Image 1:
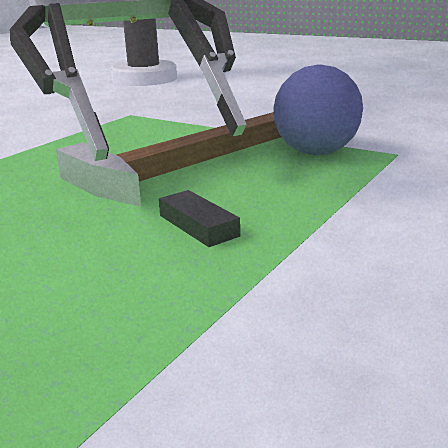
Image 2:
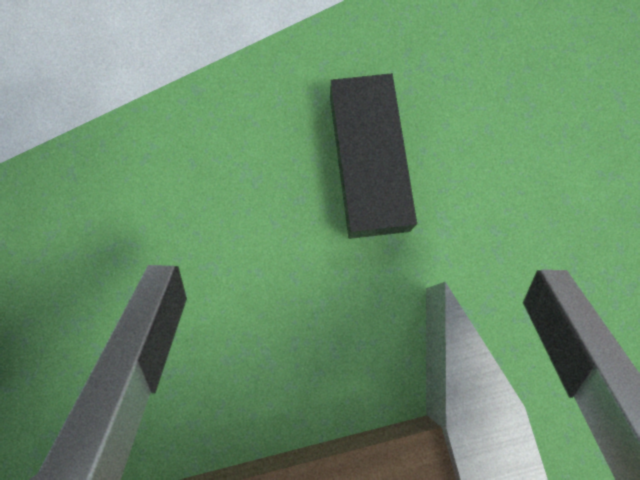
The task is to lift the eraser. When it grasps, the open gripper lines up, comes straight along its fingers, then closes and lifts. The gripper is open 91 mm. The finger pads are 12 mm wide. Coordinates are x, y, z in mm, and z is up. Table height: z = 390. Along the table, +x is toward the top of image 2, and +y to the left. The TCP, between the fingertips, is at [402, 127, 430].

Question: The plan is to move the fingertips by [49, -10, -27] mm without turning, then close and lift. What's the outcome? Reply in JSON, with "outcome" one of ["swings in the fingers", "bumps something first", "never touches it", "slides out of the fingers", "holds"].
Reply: {"outcome": "holds"}
